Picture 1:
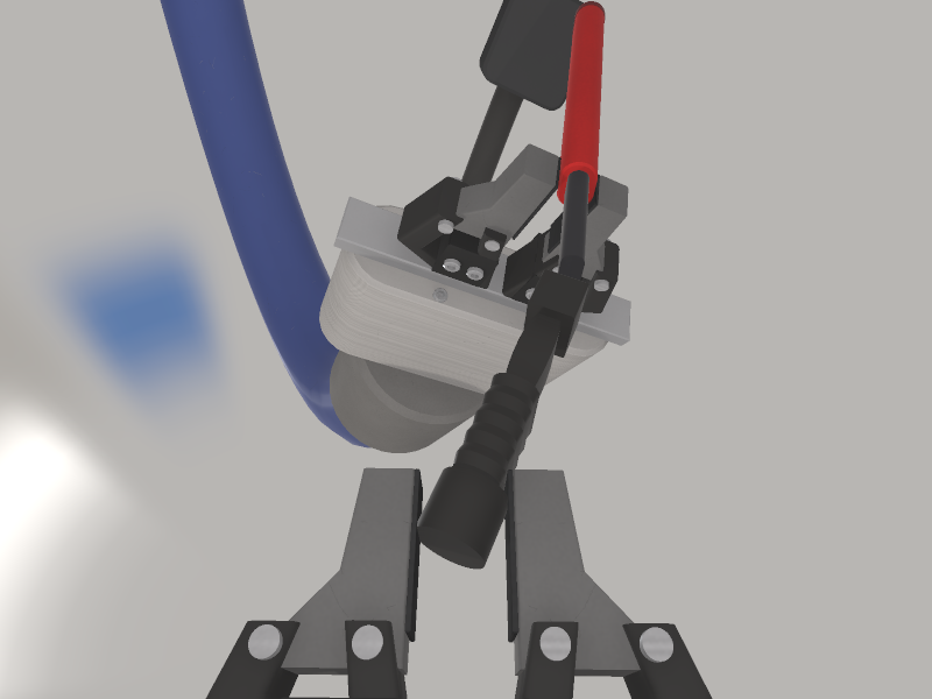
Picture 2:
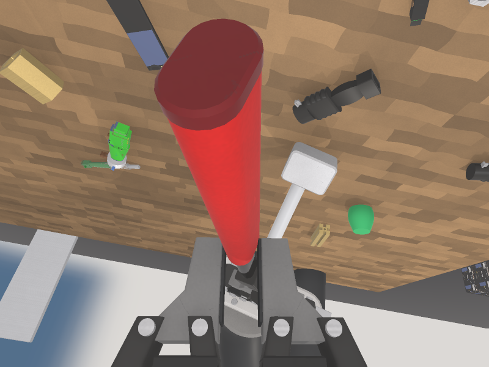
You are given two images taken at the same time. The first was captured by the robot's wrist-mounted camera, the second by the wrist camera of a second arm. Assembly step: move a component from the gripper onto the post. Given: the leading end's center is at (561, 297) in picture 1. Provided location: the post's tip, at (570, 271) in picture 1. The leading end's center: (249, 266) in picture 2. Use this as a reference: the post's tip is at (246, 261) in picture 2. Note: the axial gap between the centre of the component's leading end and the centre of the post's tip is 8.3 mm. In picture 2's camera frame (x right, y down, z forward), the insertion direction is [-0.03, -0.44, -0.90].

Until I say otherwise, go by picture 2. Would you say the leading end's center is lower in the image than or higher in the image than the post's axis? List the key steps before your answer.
Leading end at (249, 266), post at (246, 261)
Gap along the axis ≈ 8.3 mm
Pushed straight on, it lands at (249, 262)
Its miss has a component of 1.5 px down in the image
Scale that way ≈ 2.24 px/mm
Offset = 1.5 / 2.24 = 0.7 mm
Answer: lower

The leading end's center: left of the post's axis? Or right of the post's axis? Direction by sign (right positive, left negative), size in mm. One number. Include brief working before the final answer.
Leading end at (249, 266), post at (246, 261)
Gap along the axis ≈ 8.3 mm
Pushed straight on, it lands at (249, 262)
Its miss has a component of 3.1 px right
Scale that way ≈ 2.2 px/mm
Offset = 3.1 / 2.2 = 1.4 mm
Answer: 1.4

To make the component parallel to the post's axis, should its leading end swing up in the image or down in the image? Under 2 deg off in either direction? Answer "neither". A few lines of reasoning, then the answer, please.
Leading end at (249, 266)
10 mm back along its center line: (254, 271)
If it were straight, that would be at (250, 269)
The difference has a component of 2.3 px down in the image
At about 2.03 px/mm, that's 2.3 / 2.03 = 1.1 mm
Its back end leans asin(1.1 / 10) = 6° that way, so its leading end points up in the image
Answer: down

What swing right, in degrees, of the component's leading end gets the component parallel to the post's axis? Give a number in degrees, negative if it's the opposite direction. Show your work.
Leading end at (249, 266)
10 mm back along its center line: (254, 271)
If it were straight, that would be at (250, 269)
The difference has a component of 4.7 px right
At about 1.97 px/mm, that's 4.7 / 1.97 = 2.4 mm
Its back end leans asin(2.4 / 10) = 14° that way, so its leading end points left
Answer: 14
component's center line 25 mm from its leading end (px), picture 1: (522, 384)
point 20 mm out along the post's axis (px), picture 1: (565, 340)
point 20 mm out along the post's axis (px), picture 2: (247, 269)
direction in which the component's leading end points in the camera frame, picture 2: [-0.27, -0.52, -0.81]
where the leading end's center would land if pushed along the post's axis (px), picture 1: (563, 270)
